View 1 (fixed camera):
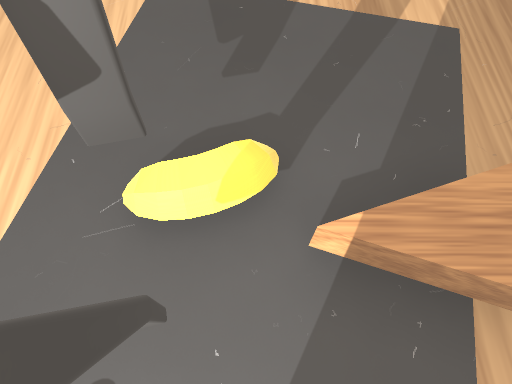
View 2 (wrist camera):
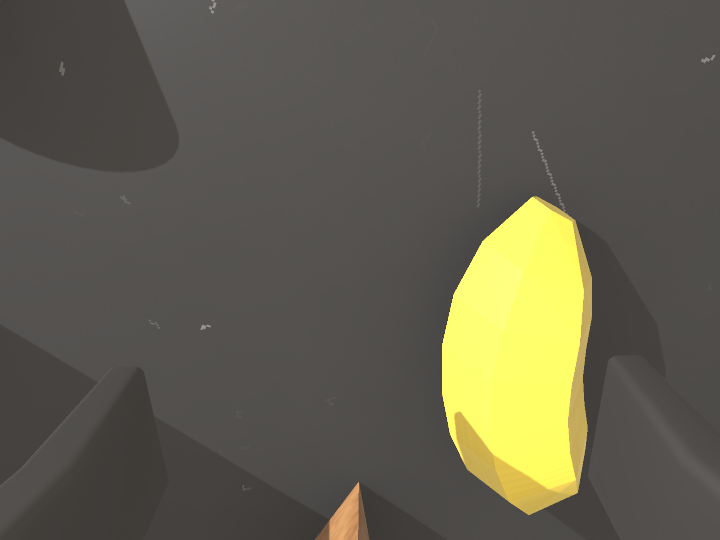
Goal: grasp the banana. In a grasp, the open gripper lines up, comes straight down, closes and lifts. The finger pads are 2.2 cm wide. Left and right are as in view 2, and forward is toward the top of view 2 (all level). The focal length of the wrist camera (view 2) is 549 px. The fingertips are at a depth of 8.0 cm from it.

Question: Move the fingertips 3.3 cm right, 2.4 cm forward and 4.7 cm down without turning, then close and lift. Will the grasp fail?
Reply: Yes

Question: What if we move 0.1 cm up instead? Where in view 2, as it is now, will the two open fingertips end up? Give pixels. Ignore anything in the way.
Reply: (155, 433) and (599, 424)

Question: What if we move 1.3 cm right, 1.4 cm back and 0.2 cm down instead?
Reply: (257, 492) and (662, 485)

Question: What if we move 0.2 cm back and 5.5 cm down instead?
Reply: (237, 282) and (506, 275)
